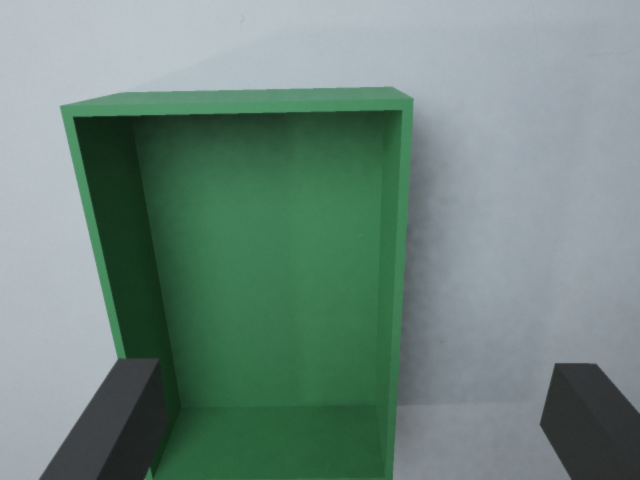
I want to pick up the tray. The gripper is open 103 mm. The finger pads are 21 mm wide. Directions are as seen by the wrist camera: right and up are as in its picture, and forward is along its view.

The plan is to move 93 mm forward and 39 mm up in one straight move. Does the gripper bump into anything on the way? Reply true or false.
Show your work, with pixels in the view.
Path of the gripper's tip: (355, 388) to (341, 243)
Height above the table: 133 mm to 33 mm
Nothing is in the way.
Answer: false

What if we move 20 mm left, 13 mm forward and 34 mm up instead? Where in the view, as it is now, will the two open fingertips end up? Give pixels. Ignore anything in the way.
(113, 257) and (456, 261)

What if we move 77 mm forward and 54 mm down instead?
(224, 452) and (458, 455)
